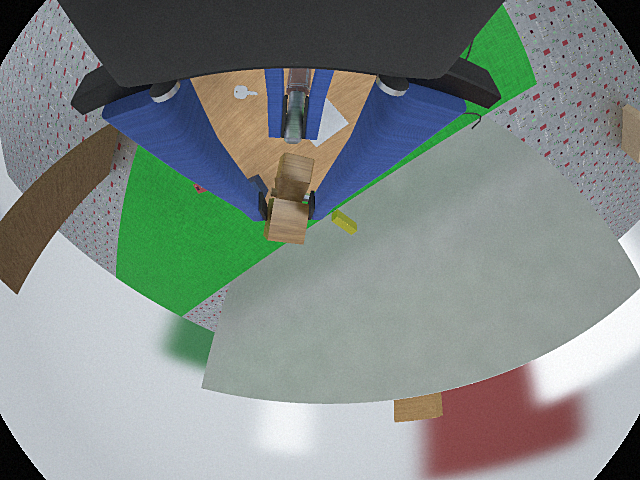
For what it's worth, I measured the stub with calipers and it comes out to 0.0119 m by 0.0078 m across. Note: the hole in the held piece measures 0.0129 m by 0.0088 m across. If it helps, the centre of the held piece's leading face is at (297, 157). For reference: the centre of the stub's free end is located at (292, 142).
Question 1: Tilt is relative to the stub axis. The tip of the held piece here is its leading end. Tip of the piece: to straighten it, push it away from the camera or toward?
Away

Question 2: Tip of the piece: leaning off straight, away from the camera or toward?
Toward

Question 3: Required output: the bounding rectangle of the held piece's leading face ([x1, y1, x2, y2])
[279, 151, 315, 163]

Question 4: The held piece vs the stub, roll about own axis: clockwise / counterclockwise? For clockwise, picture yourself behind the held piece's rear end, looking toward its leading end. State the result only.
Clockwise

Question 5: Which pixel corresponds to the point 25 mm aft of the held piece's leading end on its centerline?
(290, 193)

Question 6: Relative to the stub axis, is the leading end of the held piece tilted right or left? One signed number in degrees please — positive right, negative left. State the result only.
+6

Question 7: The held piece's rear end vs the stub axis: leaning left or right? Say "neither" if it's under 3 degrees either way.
Left

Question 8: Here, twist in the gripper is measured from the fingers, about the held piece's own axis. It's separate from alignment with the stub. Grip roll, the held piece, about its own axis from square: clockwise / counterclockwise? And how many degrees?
14 degrees clockwise

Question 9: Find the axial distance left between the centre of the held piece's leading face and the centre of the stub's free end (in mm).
9.7

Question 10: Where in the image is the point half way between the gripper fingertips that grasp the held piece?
(287, 212)

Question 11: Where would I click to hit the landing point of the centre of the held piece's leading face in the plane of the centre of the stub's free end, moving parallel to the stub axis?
(298, 145)

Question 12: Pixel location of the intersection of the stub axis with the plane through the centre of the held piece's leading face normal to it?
(291, 155)

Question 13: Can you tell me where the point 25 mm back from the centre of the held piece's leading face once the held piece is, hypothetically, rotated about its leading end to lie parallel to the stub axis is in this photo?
(294, 193)

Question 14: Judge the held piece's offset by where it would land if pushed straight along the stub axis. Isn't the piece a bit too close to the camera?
No

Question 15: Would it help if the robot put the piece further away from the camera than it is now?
No
